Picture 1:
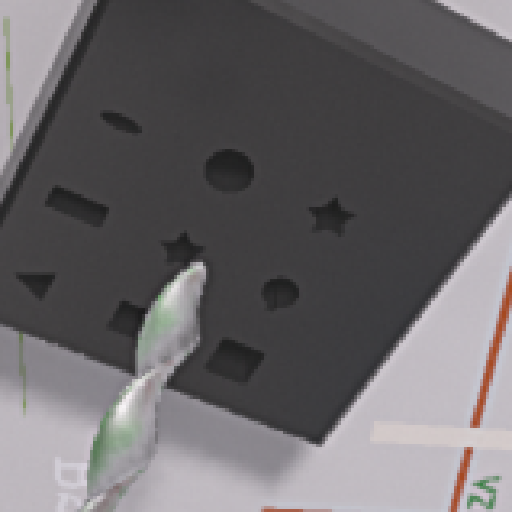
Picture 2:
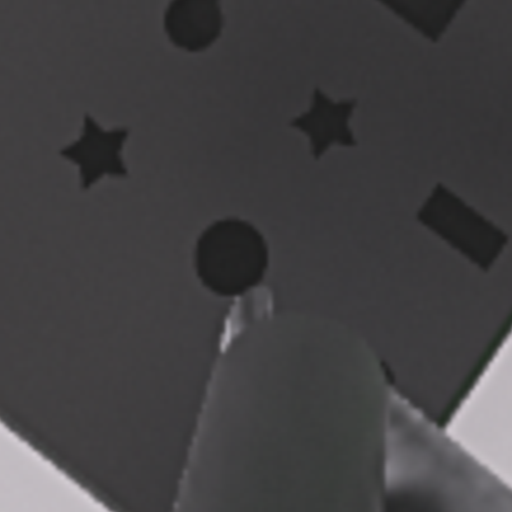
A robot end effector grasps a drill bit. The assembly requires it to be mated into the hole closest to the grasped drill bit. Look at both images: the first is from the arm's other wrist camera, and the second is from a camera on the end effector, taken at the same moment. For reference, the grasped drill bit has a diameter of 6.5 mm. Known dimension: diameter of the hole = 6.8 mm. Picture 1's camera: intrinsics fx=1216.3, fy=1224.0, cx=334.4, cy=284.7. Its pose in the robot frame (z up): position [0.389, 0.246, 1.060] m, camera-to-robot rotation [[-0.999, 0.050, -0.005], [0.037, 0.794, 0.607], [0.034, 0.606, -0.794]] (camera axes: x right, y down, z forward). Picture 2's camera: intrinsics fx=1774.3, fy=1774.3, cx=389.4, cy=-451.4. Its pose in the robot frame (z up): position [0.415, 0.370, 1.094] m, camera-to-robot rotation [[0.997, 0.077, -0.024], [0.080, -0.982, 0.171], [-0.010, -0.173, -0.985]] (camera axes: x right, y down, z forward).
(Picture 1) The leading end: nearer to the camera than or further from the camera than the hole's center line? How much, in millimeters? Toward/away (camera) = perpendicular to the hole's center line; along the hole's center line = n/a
0.6 mm further
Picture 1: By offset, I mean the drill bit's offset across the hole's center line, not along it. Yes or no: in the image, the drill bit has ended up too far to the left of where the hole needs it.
Yes
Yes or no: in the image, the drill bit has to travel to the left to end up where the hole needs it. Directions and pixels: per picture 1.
No
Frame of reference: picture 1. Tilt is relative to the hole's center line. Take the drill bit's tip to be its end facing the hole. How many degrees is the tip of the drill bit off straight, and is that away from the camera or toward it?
8.5°, toward the camera
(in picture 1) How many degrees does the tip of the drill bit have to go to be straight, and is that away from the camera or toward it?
8.5°, away from the camera
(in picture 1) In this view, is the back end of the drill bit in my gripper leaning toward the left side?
Yes
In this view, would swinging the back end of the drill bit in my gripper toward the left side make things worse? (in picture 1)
Yes
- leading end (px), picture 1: (192, 280)
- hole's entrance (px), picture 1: (229, 171)
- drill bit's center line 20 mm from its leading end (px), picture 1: (140, 408)
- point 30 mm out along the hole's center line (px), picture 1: (220, 312)
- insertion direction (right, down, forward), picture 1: [-0.03, -0.61, 0.79]
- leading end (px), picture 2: (246, 326)
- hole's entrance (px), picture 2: (231, 257)
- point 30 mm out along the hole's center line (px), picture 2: (192, 345)
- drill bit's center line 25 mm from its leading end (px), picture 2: (305, 386)
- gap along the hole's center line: 23.6 mm
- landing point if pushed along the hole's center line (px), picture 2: (269, 260)
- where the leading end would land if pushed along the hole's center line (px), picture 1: (202, 173)
